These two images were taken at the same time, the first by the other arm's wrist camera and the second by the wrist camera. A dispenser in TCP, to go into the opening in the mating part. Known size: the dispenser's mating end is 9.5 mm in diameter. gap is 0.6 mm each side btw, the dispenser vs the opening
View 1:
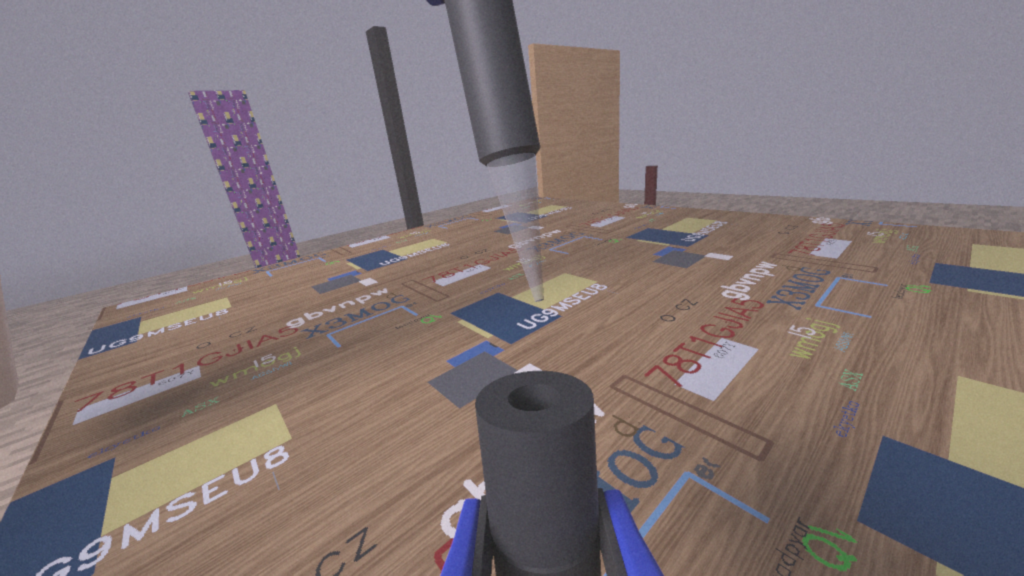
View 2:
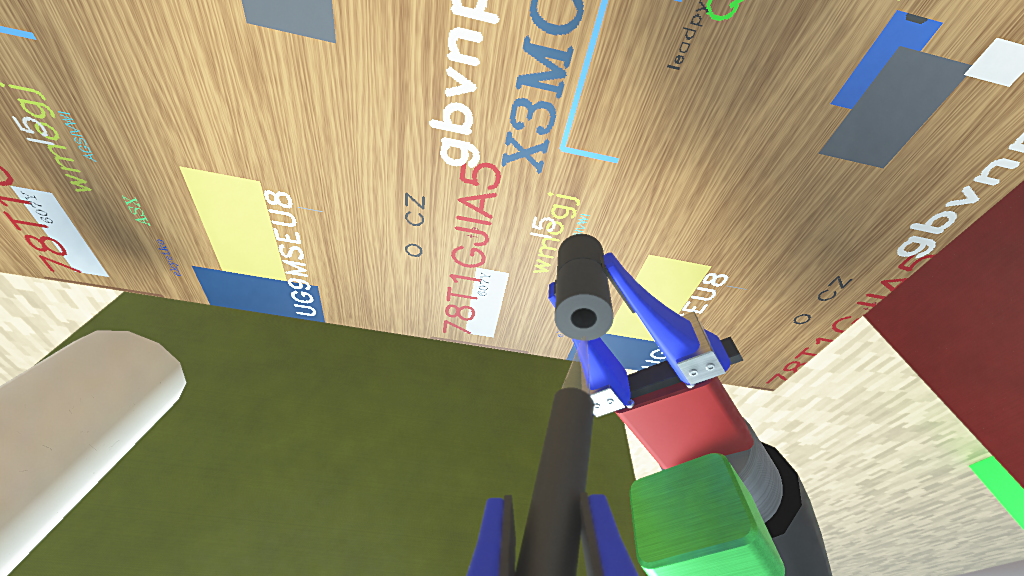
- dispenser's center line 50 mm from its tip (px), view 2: (563, 466)
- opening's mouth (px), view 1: (533, 396)
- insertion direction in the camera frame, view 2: [0.13, -0.55, 0.83]
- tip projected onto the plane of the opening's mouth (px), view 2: (583, 307)
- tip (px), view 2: (584, 337)
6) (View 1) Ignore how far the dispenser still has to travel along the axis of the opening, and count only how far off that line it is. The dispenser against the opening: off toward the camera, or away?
away
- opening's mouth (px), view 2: (583, 318)
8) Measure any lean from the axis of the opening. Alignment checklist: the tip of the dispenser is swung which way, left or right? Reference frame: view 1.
right
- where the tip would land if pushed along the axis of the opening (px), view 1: (545, 383)
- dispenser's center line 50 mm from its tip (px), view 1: (486, 39)
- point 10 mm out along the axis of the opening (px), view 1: (529, 350)
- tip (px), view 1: (539, 300)
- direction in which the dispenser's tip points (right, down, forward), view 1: [0.21, 0.97, 0.15]
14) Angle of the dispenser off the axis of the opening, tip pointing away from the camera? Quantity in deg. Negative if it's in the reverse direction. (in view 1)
-4
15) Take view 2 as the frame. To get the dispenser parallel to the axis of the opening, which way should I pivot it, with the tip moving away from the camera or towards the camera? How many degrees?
0 degrees
